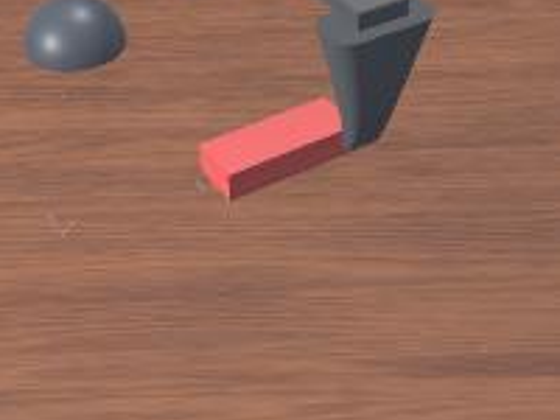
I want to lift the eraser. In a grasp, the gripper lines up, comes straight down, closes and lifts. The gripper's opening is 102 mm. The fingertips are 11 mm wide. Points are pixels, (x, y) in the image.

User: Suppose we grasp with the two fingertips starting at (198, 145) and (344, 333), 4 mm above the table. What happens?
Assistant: A finger catches its edge, and pushes it aside.
